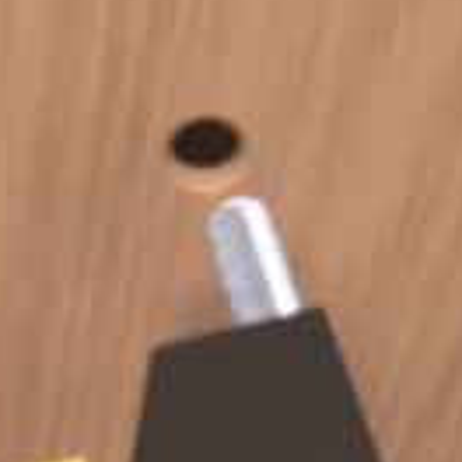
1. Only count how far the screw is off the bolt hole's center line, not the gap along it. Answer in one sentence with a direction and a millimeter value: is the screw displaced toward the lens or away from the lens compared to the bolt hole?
It is displaced 2.7 mm away from the lens.

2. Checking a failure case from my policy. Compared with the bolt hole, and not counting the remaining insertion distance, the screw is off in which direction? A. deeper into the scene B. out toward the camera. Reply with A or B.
A

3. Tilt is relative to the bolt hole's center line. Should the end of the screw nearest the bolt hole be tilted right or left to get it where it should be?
right

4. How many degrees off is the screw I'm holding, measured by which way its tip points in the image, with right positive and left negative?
-6°

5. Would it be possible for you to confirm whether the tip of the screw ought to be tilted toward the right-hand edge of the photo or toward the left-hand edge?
It ought to be tilted toward the right-hand edge.

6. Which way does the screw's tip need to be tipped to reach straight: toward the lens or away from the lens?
Away from the lens, by 8°.

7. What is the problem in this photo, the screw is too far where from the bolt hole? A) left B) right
B
